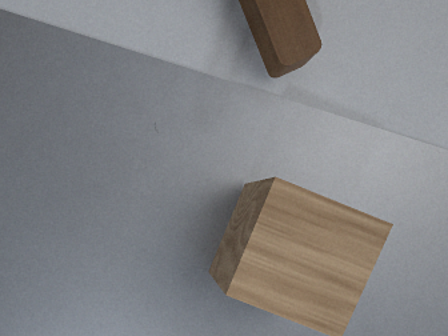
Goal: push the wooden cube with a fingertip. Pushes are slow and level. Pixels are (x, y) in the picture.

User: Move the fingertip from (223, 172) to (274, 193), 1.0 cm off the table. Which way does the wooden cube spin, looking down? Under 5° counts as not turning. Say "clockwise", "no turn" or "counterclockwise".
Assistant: clockwise
